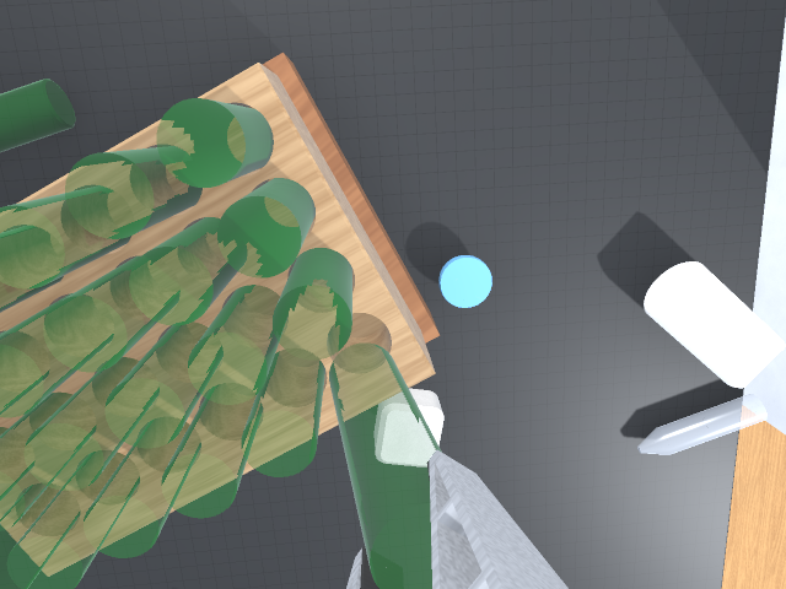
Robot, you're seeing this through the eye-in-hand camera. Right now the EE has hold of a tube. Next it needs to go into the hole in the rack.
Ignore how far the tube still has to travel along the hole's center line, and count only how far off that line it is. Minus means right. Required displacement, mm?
0.9 mm
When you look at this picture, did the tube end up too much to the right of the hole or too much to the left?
right
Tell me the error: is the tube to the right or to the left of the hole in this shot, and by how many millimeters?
To the right, 0.9 millimeters
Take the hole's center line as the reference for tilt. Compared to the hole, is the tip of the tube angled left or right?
Left.
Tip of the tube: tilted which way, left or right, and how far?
7° to the left
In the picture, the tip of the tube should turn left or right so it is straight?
right
